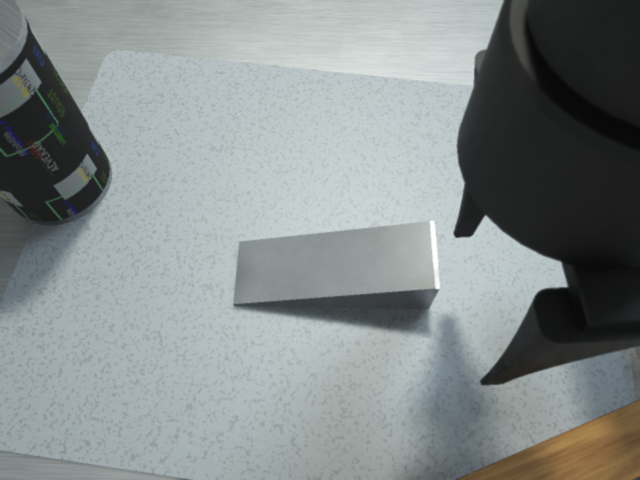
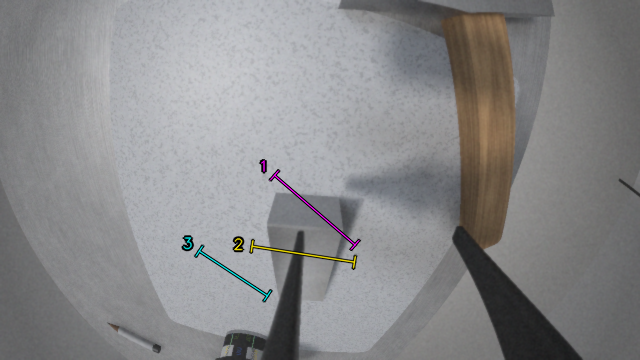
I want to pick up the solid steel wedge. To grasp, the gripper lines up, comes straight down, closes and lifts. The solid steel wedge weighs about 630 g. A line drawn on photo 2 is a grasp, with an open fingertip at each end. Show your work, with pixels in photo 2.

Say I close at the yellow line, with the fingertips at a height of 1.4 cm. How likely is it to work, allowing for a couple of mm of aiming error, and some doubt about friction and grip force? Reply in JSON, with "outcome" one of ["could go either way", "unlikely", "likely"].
Open fingertips: (252, 246) and (354, 262)
Way in: clear.
The fingers overlap it by 1.0 cm from their tips.
Width at the pads: 4.1 cm
Once gripped, the pads press on it about 5° from head-on.
Weight: about 630 g
Center of mass: (303, 252), 0.2 cm horizontally from the middle of where it's gripped
The pads can hold that.
Answer: {"outcome": "likely"}
